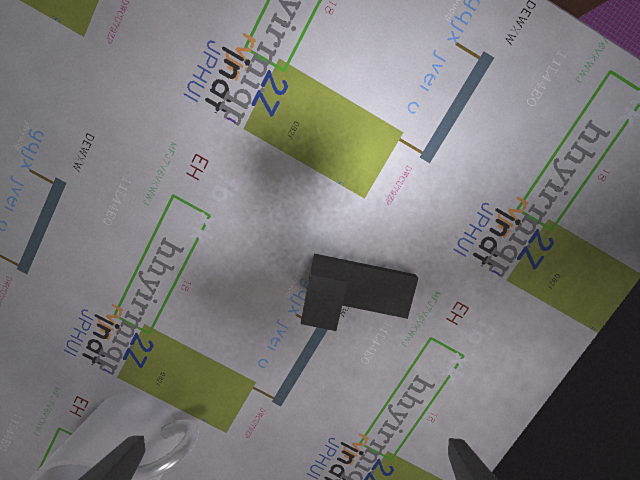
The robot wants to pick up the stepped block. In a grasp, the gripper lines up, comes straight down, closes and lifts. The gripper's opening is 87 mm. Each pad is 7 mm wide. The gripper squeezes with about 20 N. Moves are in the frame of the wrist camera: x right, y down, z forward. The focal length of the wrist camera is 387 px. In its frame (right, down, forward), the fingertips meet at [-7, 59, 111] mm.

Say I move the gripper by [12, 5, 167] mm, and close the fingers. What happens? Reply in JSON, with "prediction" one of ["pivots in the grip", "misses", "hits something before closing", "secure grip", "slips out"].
{"prediction": "misses"}

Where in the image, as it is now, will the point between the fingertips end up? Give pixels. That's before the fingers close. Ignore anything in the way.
[326, 328]

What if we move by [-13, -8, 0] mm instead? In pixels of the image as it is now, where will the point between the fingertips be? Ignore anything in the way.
[251, 417]

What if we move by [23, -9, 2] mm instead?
[372, 408]

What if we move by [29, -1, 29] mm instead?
[379, 398]
